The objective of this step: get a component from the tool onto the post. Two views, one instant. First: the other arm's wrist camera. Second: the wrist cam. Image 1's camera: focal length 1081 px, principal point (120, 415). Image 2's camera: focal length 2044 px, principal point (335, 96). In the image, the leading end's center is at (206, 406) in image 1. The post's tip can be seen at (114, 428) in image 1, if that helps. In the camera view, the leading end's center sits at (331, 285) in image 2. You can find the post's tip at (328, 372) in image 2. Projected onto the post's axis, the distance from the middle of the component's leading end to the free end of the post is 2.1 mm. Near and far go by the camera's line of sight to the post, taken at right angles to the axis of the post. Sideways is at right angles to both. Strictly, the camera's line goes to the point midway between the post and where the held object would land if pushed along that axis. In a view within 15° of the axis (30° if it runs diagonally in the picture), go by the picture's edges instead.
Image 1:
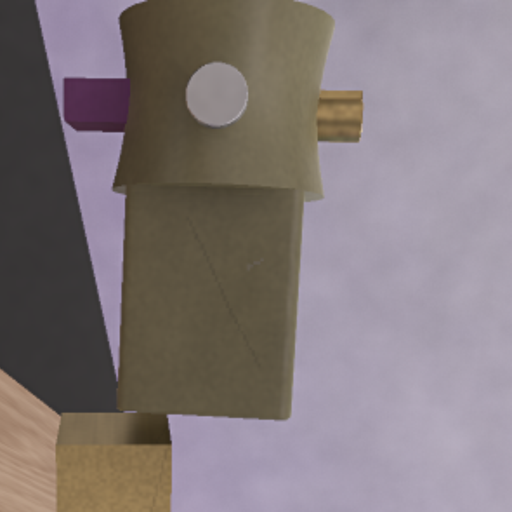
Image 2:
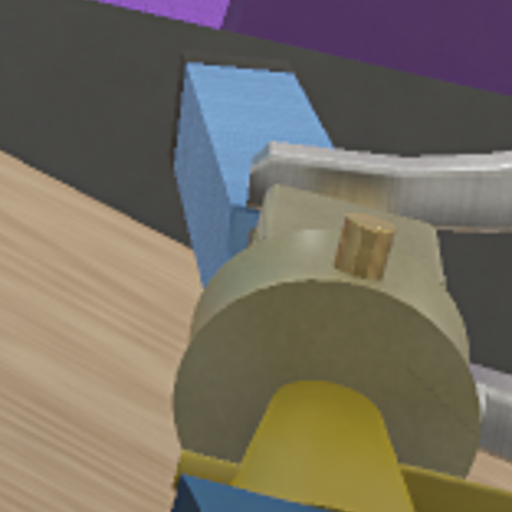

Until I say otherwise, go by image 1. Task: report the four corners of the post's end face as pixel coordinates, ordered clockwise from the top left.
(61, 413), (167, 413), (172, 444), (55, 444)
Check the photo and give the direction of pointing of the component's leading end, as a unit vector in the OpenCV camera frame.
[-0.04, 0.99, 0.12]
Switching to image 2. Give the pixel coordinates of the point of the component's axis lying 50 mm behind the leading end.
(325, 455)
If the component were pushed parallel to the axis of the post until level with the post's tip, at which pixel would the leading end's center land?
(329, 279)
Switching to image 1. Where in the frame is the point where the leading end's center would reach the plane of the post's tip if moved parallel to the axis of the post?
(206, 424)
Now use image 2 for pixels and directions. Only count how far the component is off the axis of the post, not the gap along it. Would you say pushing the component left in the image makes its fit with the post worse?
No
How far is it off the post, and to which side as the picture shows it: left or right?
3.6 mm to the right
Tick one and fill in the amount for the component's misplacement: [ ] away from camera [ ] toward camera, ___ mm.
Toward camera, 9.4 mm
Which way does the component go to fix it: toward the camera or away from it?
Away from the camera, 9.4 mm.
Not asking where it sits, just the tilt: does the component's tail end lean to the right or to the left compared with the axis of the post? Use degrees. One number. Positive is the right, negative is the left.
-6.6
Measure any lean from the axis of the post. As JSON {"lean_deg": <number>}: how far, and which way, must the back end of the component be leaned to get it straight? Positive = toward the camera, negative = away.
{"lean_deg": -6.3}
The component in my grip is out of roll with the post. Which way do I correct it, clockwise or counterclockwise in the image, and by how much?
Counterclockwise, by 7.5°.
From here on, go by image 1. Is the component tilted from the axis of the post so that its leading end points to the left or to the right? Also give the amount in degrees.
left, 2.0 deg
